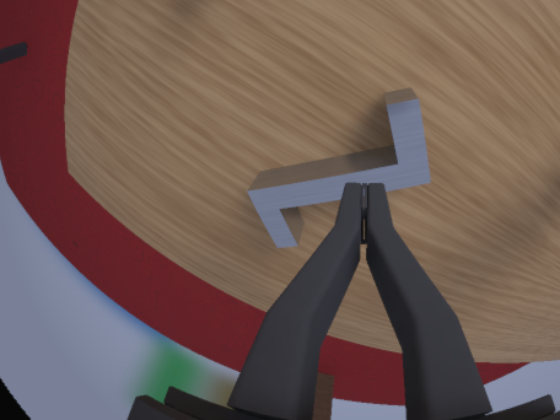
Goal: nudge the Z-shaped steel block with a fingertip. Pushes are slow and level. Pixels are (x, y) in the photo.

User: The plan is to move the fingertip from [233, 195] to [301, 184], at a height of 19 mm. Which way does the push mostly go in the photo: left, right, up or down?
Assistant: right

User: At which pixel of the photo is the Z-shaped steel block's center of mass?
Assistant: [336, 177]

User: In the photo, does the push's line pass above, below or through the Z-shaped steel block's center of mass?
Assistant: Through it

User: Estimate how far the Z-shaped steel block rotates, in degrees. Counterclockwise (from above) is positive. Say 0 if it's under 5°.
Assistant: 0
